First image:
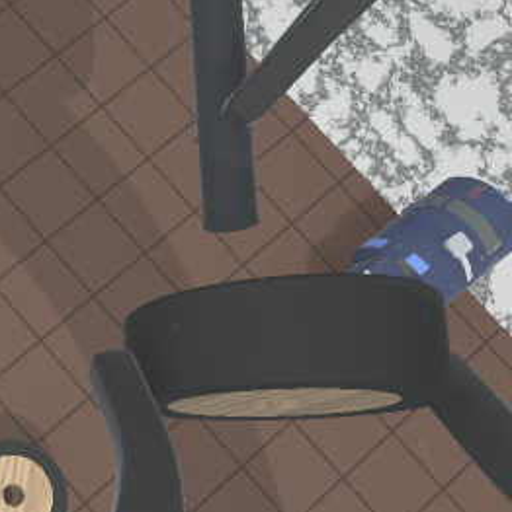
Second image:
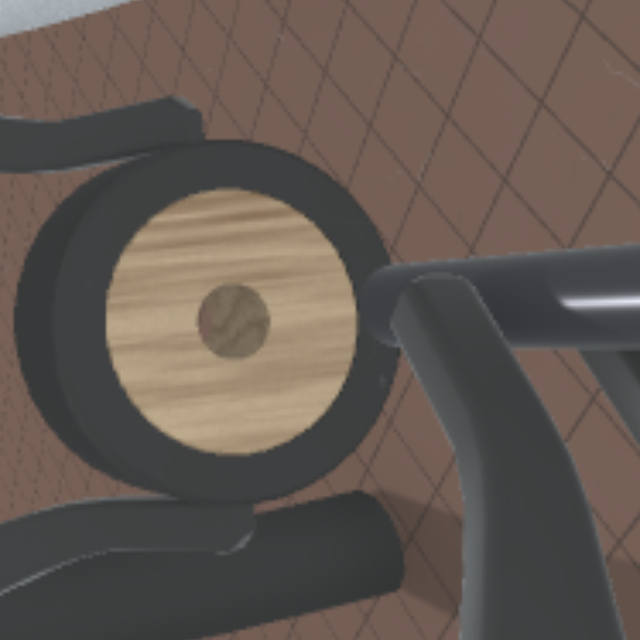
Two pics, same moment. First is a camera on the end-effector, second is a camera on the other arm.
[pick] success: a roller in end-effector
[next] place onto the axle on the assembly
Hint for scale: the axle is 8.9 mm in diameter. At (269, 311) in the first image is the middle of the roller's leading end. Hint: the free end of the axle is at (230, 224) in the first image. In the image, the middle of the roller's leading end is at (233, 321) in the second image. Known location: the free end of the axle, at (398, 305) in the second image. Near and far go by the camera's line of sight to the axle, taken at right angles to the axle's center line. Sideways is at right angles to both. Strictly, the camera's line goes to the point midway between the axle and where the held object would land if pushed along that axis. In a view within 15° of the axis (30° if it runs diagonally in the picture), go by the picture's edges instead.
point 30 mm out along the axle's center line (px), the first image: (242, 391)
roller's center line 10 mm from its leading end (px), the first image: (274, 372)
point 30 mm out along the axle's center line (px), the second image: (260, 310)
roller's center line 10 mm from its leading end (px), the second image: (196, 322)
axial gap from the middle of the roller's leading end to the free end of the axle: 18.3 mm
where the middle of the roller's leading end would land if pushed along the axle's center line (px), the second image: (315, 319)
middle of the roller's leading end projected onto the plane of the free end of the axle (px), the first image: (261, 204)
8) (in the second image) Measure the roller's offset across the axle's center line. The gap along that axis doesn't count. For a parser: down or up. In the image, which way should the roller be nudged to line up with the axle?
up
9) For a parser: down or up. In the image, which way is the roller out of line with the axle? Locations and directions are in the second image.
down
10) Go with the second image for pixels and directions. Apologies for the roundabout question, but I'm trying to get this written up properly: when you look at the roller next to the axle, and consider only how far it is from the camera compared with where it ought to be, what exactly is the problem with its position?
It's too close to the camera
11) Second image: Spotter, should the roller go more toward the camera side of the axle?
No
